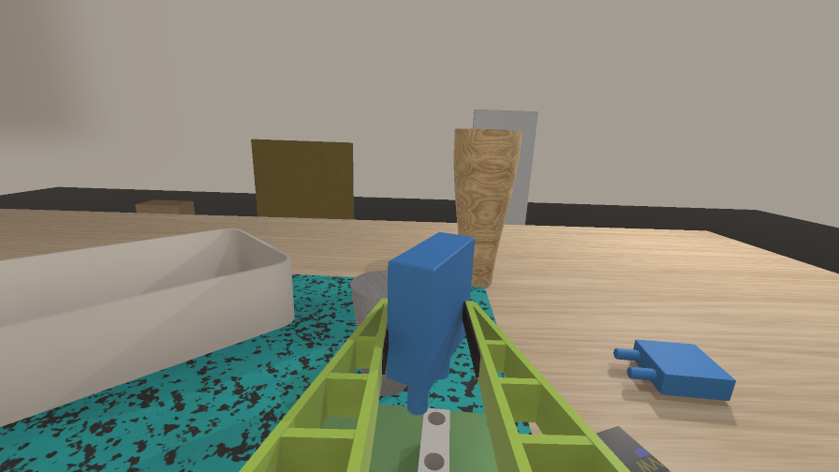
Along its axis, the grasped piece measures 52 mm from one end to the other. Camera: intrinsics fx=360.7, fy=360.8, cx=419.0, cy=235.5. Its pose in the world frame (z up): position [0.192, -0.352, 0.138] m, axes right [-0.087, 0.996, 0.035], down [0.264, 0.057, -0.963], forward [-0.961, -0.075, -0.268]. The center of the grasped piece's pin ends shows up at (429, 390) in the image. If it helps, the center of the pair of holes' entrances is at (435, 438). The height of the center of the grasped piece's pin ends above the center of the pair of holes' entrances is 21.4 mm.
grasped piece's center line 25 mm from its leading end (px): (432, 325)
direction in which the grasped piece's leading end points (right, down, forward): [-0.04, 0.96, 0.27]
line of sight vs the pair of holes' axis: 45°
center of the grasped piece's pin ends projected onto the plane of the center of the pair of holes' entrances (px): (427, 440)
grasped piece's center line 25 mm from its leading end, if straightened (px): (432, 325)
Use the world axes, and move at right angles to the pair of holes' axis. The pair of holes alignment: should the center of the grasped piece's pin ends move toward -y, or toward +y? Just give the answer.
+y
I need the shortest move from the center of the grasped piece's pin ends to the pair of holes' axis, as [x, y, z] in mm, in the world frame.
[-1.5, 3.0, 0.0]
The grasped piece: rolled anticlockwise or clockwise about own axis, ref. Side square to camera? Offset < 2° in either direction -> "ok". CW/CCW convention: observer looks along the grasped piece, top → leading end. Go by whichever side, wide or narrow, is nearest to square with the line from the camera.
clockwise
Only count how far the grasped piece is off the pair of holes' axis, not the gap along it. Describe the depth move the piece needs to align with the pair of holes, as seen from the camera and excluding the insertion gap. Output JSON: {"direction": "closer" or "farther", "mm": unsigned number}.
{"direction": "farther", "mm": 1.4}
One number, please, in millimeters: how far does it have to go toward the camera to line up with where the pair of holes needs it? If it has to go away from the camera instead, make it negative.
-1.4 mm
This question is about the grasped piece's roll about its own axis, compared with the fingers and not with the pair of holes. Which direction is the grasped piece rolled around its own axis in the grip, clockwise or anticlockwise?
clockwise
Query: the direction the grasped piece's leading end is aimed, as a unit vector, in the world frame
[0.00, 0.00, -1.00]
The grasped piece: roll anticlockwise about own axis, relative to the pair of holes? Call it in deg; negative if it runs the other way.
-20
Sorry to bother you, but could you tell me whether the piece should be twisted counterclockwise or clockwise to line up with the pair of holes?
Counterclockwise
